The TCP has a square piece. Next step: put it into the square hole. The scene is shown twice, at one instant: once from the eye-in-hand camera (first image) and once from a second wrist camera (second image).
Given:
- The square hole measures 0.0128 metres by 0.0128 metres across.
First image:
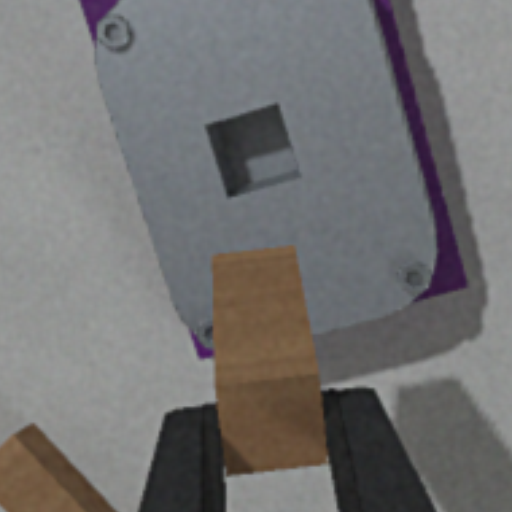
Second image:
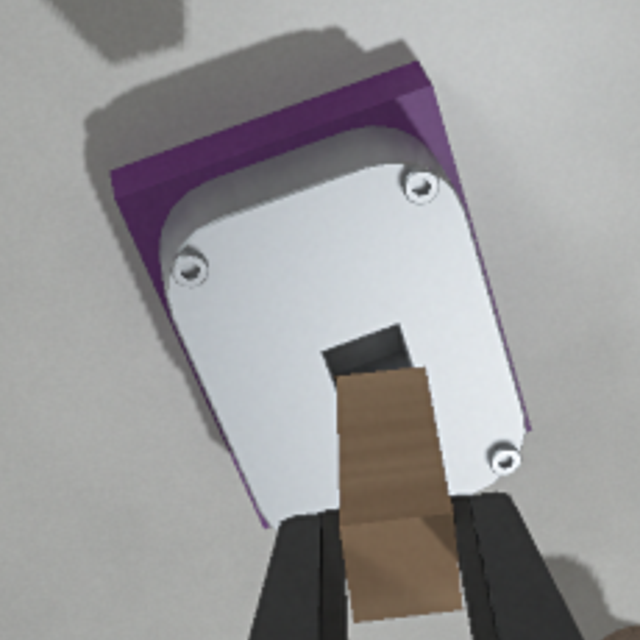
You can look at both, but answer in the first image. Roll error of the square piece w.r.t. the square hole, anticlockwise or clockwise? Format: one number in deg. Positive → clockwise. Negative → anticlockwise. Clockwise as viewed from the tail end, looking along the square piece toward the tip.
12
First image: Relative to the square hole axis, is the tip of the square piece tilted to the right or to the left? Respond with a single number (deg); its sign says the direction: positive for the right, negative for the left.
-9
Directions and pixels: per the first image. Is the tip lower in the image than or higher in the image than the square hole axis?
lower
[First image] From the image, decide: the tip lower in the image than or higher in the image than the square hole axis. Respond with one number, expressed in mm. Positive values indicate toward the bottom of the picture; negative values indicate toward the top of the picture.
14.8
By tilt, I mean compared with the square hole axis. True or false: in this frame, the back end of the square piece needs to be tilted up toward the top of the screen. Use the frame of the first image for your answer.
True
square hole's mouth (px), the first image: (252, 151)
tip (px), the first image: (257, 288)
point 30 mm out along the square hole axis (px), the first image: (226, 178)
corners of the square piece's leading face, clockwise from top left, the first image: (211, 254), (294, 245), (302, 320), (221, 330)
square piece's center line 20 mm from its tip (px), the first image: (264, 347)
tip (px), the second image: (385, 412)
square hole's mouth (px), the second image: (372, 370)
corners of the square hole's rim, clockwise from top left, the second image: (321, 351), (398, 323), (420, 388), (346, 415)
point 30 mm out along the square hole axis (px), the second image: (412, 476)
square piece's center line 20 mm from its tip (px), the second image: (392, 479)
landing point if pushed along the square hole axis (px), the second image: (339, 290)
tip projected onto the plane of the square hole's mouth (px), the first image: (283, 239)
